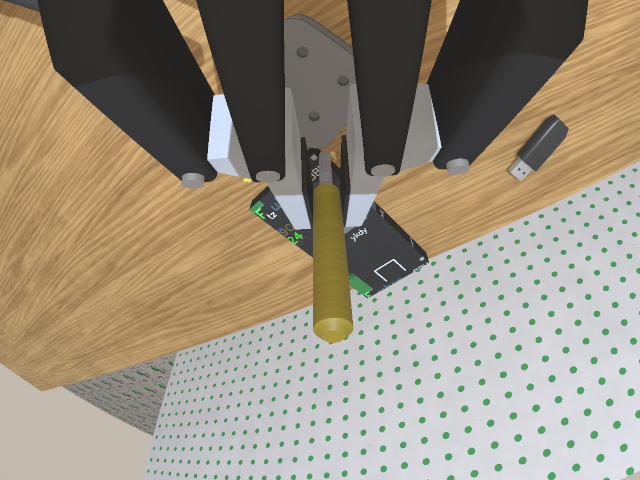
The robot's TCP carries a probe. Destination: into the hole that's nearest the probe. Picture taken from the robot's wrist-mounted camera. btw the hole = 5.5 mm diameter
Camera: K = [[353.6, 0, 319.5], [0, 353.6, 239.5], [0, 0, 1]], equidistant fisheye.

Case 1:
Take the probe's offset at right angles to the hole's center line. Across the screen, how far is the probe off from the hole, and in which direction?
6.3 mm to the right

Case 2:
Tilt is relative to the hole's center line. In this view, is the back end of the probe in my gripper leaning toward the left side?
No

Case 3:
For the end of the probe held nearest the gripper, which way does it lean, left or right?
right

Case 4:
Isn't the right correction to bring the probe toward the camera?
Yes
